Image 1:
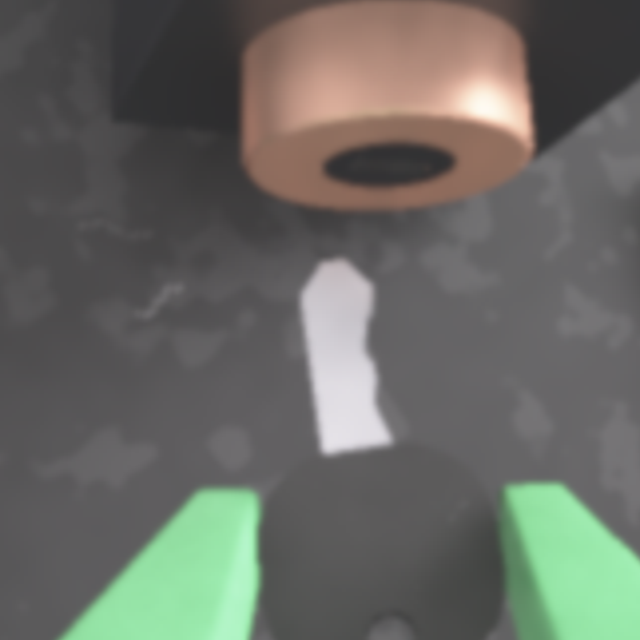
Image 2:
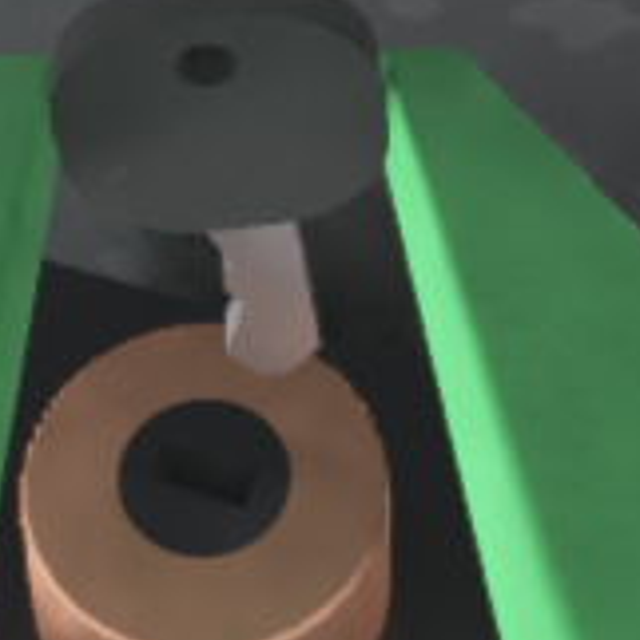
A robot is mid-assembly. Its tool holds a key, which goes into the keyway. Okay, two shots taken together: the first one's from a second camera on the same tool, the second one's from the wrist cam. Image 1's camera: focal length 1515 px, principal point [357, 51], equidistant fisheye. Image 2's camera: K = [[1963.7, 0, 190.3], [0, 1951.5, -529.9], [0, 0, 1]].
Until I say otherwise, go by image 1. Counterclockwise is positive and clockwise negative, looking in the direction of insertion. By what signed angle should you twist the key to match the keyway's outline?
-21°
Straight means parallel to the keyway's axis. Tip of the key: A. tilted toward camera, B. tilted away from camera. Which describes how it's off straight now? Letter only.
B
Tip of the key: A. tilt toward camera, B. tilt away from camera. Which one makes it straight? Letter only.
A
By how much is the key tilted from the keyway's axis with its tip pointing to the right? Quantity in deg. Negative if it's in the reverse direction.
-6
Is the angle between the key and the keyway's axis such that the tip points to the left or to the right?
Left
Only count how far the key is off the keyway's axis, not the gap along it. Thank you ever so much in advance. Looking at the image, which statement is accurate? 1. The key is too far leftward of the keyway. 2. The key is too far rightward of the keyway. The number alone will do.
1
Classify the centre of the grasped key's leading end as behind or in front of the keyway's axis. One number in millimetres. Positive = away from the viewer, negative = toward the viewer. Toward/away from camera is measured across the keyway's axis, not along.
2.9
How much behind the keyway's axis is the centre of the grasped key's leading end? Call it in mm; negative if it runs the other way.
2.9
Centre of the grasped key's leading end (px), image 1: [333, 266]
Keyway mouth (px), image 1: [389, 165]
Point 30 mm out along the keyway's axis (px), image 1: [406, 484]
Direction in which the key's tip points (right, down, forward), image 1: [-0.15, -0.84, 0.52]
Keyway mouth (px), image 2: [204, 475]
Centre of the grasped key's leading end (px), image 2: [275, 357]
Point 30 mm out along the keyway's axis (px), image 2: [183, 181]
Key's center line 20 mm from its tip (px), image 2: [238, 190]
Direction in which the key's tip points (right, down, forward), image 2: [0.15, 0.81, 0.56]
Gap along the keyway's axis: 8.8 mm
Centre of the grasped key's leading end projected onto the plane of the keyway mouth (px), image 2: [279, 437]
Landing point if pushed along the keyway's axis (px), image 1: [330, 178]
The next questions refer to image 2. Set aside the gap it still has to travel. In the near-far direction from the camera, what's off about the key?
It's too far from the camera.
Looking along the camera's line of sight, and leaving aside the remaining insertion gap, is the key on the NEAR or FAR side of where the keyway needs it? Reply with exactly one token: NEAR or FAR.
FAR
